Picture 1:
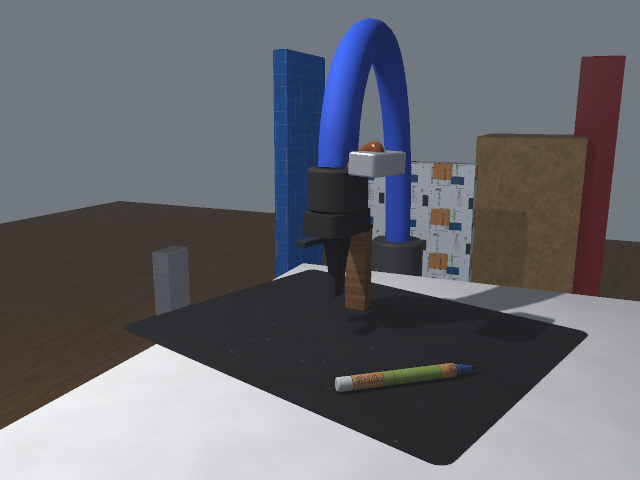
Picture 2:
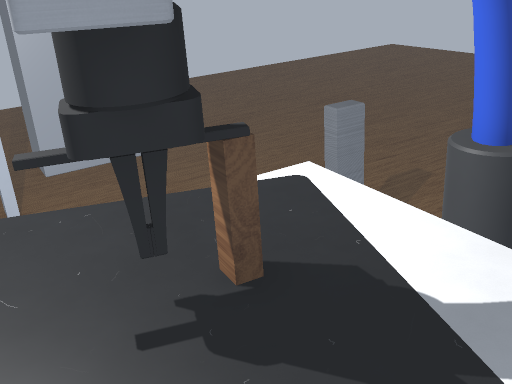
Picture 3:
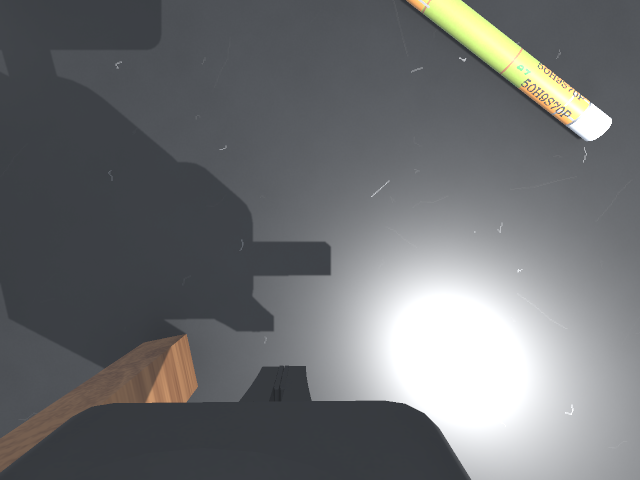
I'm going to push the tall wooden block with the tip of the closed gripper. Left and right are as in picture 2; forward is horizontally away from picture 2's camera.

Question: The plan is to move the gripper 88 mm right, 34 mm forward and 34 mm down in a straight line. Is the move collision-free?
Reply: No
